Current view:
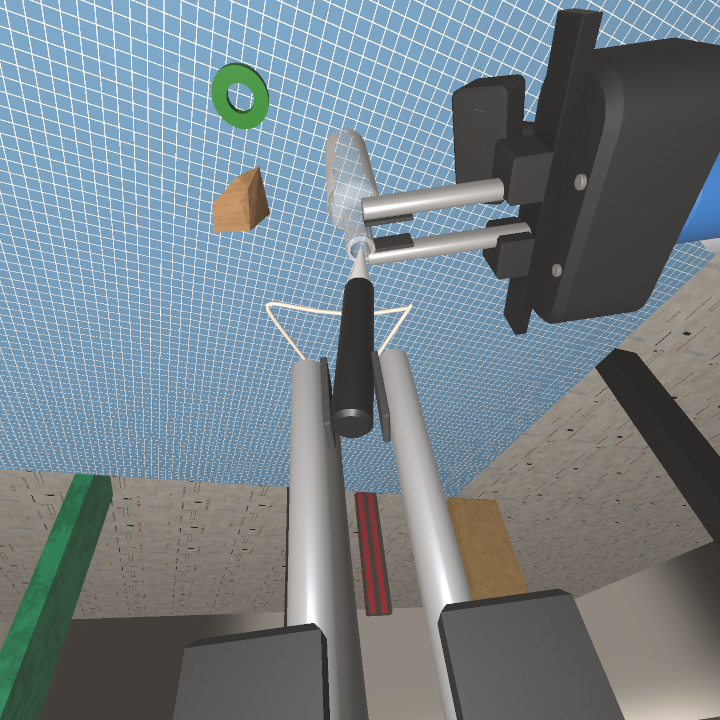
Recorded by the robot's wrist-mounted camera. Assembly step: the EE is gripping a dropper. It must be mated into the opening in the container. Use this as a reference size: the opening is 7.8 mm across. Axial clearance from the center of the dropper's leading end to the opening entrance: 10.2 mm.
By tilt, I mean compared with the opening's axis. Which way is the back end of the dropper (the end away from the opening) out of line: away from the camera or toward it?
Toward it
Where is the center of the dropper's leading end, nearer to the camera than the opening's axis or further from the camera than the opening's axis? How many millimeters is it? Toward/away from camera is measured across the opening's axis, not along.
Nearer, 5.7 mm
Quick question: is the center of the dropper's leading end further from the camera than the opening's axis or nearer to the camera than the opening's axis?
Nearer
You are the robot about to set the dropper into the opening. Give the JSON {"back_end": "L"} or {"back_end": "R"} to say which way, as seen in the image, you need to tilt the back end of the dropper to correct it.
{"back_end": "R"}
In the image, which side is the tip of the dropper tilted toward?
Right
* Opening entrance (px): (360, 250)
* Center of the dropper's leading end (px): (361, 250)
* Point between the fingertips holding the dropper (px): (350, 367)
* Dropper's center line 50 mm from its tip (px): (356, 339)
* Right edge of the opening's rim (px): (371, 248)
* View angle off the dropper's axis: 26°
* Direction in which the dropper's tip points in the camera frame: [0.03, -0.66, 0.75]
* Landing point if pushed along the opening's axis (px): (359, 236)
